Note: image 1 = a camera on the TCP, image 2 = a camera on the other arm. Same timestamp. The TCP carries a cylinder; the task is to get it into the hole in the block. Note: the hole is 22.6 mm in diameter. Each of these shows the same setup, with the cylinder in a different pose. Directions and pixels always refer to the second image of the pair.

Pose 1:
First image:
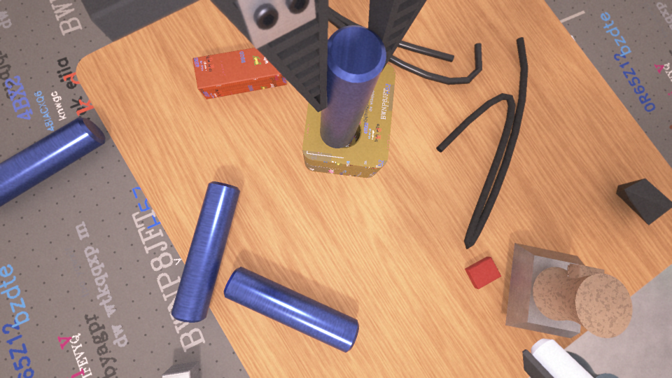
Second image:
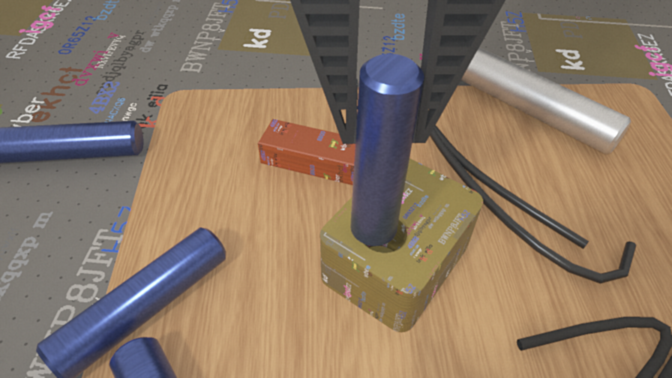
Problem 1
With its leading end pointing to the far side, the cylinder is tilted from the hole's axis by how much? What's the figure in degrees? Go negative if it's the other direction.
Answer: +0.5
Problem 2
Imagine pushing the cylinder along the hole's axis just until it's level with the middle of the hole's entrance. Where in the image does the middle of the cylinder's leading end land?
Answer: (373, 231)

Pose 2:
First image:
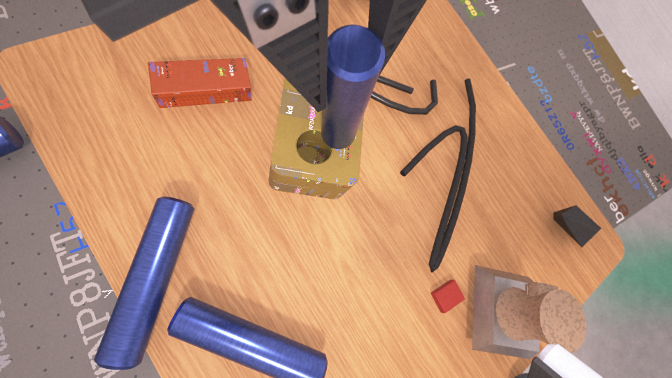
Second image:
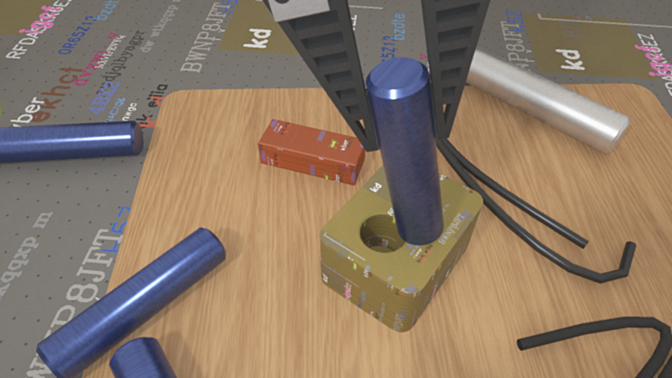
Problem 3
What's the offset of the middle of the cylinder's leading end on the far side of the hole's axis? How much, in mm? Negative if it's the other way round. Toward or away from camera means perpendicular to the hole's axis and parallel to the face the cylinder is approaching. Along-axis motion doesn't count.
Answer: +4.3
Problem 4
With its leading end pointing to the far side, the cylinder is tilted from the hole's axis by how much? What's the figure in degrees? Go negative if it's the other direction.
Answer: +3.2
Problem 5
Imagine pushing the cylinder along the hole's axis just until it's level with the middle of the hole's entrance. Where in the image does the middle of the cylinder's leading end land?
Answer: (420, 231)

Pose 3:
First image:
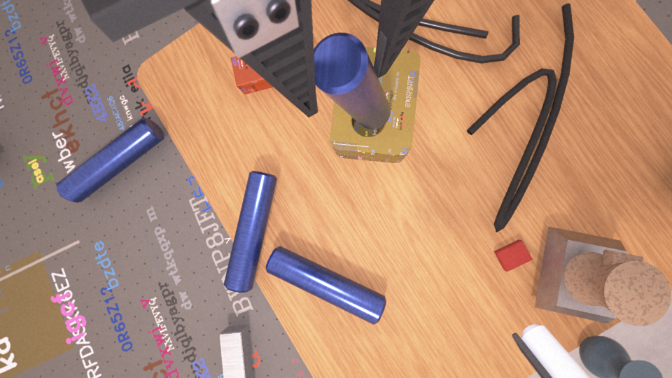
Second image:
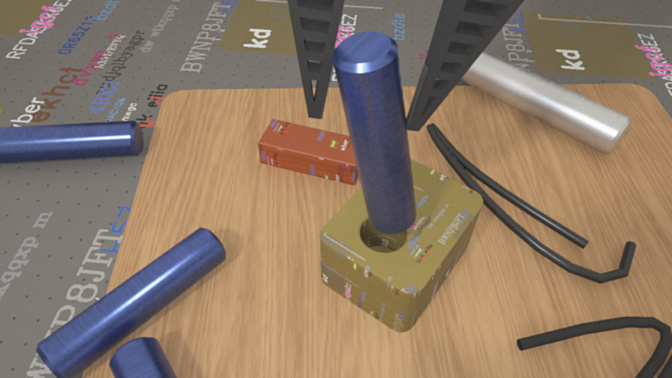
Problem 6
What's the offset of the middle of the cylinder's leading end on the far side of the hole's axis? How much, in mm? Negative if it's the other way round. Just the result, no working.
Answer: 0.0
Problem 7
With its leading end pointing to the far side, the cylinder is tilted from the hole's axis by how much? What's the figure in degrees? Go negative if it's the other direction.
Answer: +1.9
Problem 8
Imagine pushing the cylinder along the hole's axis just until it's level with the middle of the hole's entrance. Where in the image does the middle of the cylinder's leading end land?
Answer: (390, 232)

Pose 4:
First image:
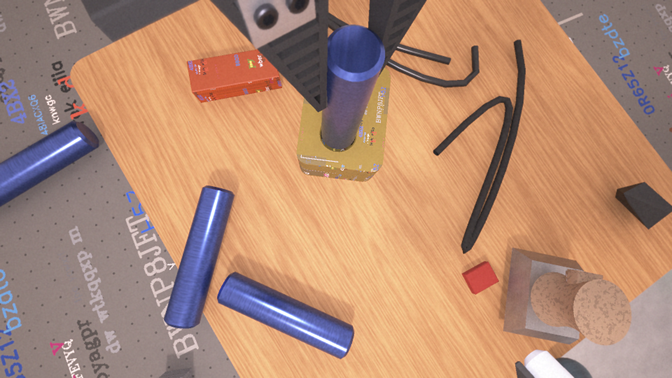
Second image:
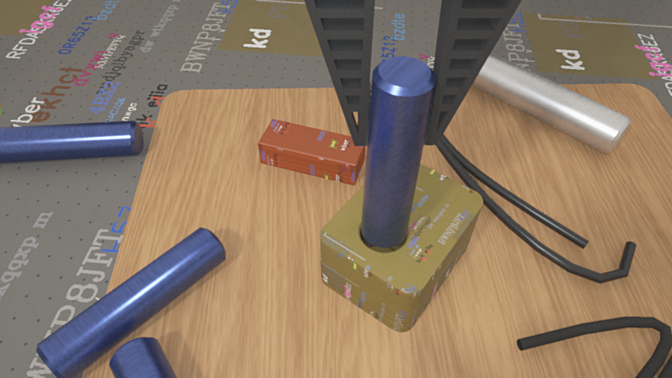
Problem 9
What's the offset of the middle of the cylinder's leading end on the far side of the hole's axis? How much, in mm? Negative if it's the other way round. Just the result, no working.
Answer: 0.0
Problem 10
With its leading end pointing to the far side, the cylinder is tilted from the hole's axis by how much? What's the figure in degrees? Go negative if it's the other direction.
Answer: 0.0
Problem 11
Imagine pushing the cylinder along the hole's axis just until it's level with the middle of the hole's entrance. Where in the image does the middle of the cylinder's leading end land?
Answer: (383, 231)

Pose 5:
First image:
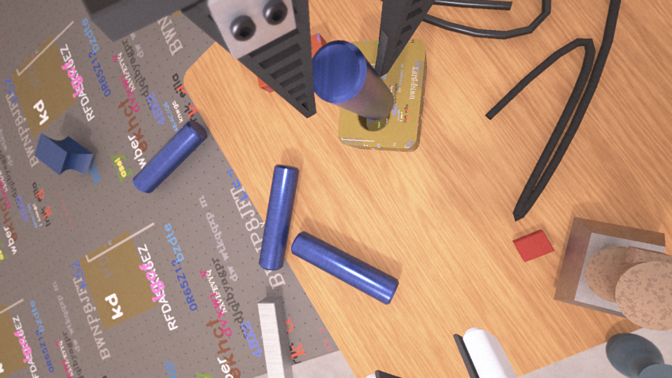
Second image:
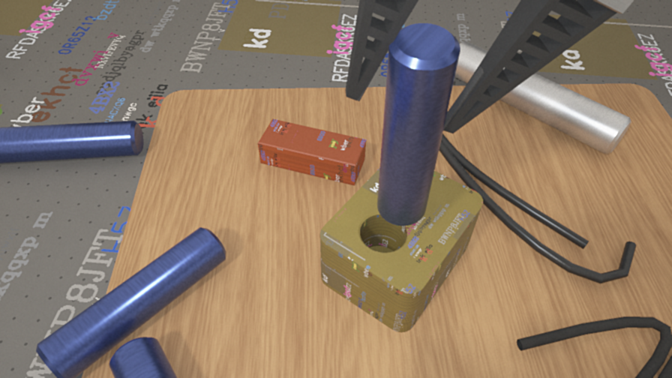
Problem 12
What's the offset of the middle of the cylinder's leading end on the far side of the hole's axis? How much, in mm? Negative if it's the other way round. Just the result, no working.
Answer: +1.6
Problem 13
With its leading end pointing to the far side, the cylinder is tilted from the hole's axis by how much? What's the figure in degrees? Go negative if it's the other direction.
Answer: +5.5
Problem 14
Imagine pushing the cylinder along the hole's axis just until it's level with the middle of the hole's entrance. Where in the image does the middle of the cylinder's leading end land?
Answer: (397, 231)
